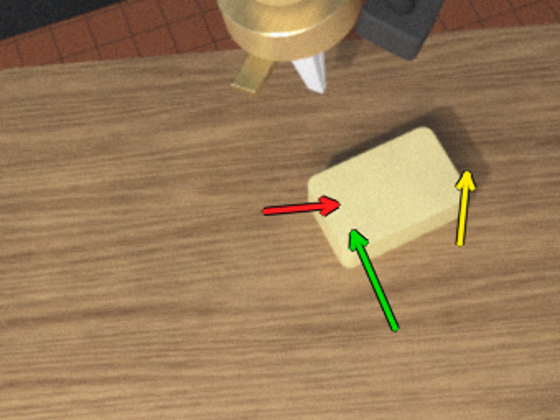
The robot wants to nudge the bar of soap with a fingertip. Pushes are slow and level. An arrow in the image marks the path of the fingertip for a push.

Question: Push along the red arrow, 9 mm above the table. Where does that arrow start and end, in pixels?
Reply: From (265, 211) to (335, 204)

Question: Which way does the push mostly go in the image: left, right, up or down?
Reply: right

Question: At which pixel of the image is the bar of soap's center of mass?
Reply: (386, 197)

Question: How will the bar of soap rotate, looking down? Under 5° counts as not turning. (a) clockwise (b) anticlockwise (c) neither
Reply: c
